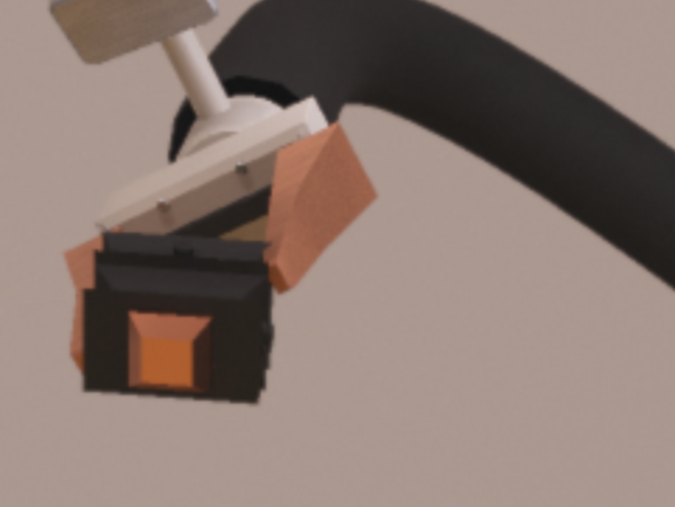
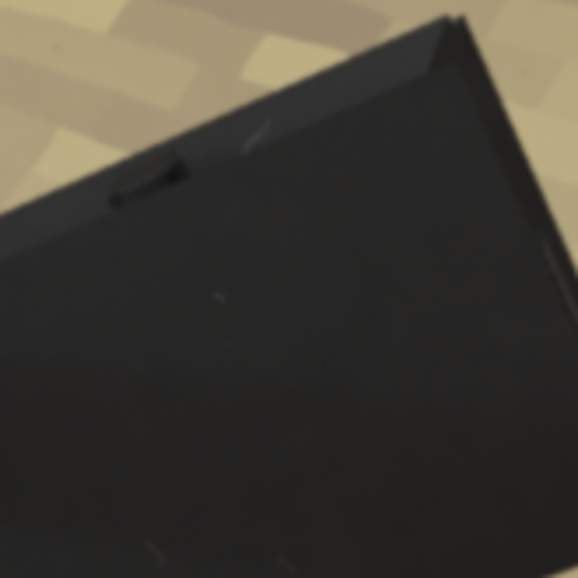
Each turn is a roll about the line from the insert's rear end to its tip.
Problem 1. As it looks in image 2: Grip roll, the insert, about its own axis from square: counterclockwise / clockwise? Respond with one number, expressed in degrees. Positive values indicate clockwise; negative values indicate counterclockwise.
-30
